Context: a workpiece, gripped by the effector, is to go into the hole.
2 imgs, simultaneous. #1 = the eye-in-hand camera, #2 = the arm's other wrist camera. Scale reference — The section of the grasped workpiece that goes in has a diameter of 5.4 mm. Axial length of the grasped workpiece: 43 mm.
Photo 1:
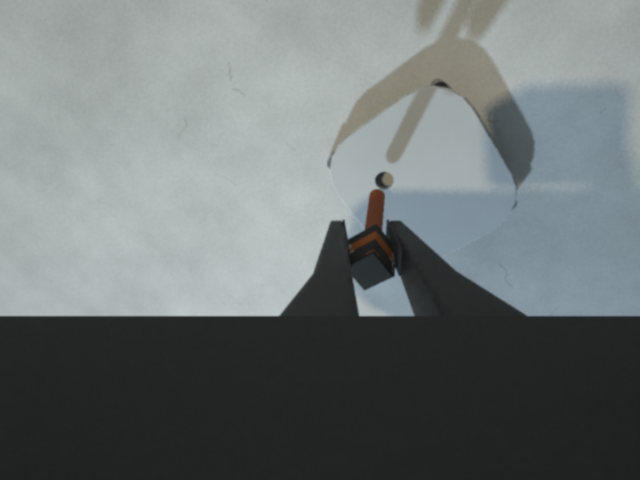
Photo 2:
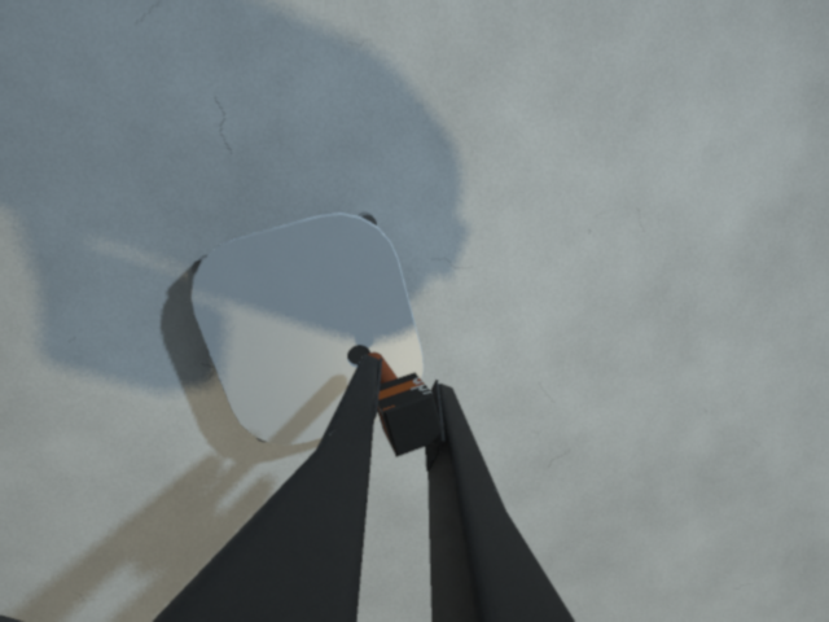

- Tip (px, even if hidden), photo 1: (377, 195)
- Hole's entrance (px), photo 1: (384, 180)
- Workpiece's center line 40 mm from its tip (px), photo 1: (369, 264)
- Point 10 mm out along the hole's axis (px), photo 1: (384, 190)
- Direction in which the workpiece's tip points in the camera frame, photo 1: [0.16, -0.56, 0.81]
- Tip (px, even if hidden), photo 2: (373, 361)
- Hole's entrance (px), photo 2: (359, 356)
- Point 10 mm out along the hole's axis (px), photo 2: (362, 370)
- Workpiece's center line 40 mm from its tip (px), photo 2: (410, 419)
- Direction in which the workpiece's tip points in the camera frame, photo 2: [-0.25, -0.19, 0.95]
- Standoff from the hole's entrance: 8.0 mm
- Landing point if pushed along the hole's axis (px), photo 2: (370, 350)
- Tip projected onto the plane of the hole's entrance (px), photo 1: (377, 187)

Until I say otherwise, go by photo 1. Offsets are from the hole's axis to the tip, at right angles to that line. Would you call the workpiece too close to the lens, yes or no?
No

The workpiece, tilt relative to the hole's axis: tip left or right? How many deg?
Right, 3 deg

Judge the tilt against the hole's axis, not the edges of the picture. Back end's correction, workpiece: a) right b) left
a

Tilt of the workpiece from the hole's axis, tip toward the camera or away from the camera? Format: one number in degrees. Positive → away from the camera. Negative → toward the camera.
-6

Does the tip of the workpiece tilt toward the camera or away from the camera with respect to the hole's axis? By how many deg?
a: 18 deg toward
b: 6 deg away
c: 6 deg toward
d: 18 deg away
c

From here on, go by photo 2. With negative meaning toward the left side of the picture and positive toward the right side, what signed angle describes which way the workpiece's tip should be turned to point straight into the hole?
+5°

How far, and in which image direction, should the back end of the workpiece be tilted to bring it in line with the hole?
5° to the left

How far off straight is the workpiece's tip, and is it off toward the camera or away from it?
4°, away from the camera

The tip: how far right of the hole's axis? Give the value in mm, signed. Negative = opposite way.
3.4

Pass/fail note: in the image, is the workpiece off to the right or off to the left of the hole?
Off to the right
